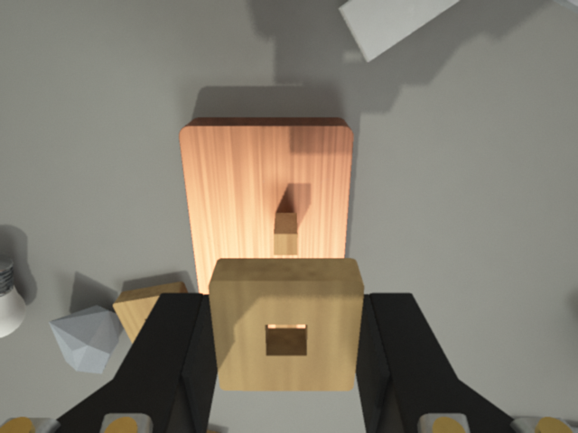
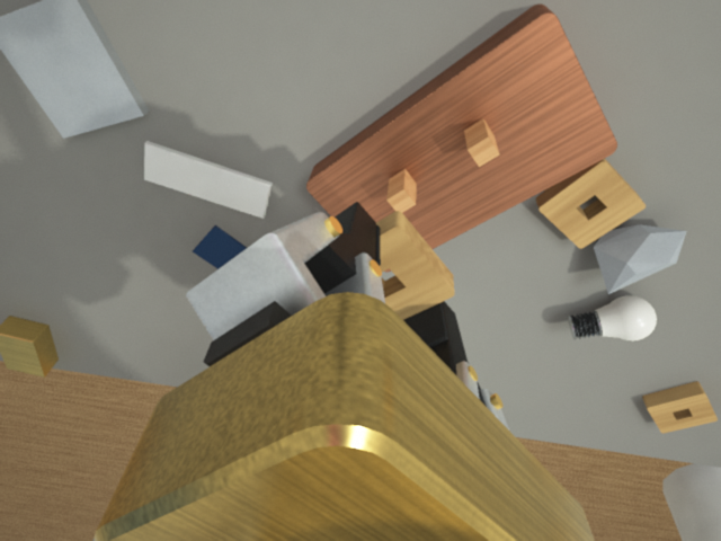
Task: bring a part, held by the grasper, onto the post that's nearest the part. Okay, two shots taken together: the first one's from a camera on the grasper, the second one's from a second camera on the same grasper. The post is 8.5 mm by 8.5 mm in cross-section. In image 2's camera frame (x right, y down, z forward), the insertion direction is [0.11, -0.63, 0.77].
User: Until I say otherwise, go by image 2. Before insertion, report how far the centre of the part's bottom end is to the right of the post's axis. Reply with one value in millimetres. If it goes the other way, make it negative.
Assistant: -3

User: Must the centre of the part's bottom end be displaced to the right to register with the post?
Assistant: yes

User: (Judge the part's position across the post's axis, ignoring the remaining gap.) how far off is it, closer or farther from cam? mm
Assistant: farther, 2 mm

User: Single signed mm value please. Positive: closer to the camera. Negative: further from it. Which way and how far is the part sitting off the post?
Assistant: -2

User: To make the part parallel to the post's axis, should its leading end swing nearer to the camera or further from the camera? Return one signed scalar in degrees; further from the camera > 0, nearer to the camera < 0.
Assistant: 0
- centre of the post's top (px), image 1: x=285, y=244
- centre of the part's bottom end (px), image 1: x=286, y=313
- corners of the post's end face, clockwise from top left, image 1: x=273, y=234, x=297, y=234, x=297, y=255, x=273, y=255
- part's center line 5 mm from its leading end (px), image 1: x=286, y=327
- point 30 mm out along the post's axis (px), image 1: x=284, y=298
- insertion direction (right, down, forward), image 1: [0.00, -0.43, 0.90]
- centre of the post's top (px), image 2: x=401, y=202
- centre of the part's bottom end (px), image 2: x=387, y=266
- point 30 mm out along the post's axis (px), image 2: x=397, y=246
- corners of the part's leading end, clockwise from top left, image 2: x=320, y=255, x=399, y=208, x=455, y=276, x=378, y=313
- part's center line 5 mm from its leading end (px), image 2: x=386, y=275
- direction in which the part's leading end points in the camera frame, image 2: [0.11, -0.63, 0.77]
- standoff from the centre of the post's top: 40 mm
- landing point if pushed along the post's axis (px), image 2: x=393, y=205
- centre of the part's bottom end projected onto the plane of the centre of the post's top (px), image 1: x=287, y=236
